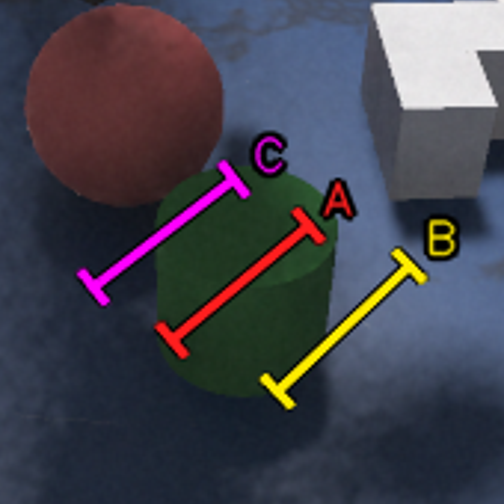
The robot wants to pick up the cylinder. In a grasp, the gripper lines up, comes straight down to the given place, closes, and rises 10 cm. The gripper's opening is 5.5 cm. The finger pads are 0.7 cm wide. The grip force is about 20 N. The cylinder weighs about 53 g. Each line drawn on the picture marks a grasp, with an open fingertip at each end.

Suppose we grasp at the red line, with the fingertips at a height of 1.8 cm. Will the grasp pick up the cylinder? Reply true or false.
true
